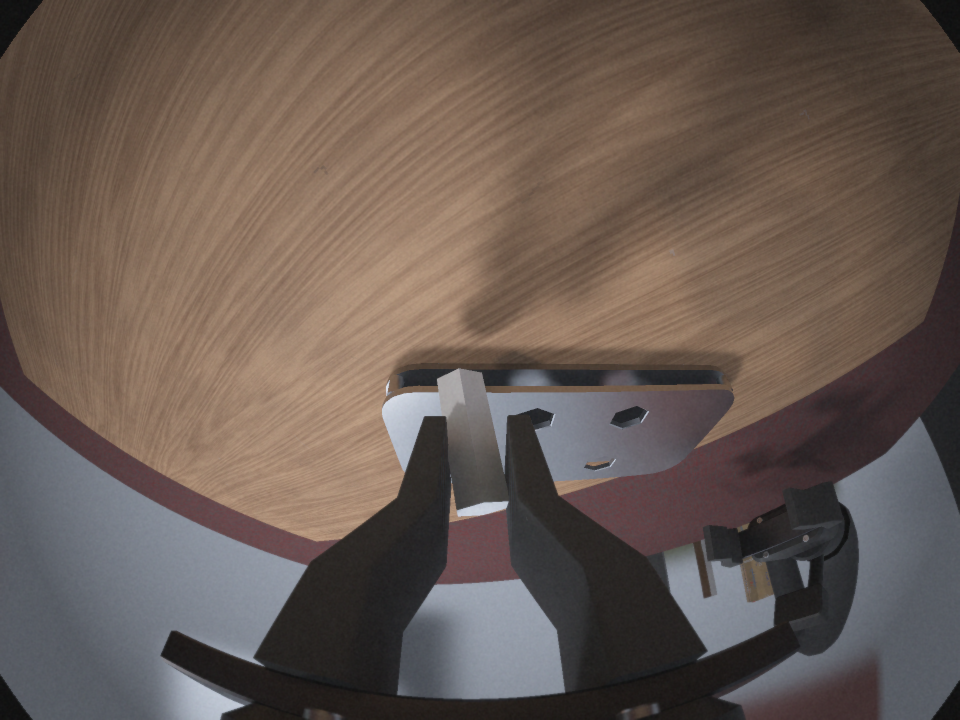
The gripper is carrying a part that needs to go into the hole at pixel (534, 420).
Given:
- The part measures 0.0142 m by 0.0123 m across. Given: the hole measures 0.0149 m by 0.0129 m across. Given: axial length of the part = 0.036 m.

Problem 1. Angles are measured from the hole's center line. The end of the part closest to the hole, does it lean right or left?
It leans left.
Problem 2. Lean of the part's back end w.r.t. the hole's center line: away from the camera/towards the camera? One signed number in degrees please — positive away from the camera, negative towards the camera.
7
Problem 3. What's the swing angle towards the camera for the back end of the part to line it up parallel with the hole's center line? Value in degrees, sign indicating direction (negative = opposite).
7
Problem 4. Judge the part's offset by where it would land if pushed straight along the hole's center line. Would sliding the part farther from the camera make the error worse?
No
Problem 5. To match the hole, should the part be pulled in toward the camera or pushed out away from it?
Pushed out
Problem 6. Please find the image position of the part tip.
(459, 382)
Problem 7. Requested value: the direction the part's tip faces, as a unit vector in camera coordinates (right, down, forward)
[-0.18, -0.81, 0.56]
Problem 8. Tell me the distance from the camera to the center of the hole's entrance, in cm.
12.4 cm
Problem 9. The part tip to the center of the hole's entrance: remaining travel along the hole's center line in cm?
0.3 cm
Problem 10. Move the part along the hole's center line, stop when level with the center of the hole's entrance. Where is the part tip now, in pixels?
(460, 373)
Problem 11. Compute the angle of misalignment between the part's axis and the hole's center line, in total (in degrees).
11°
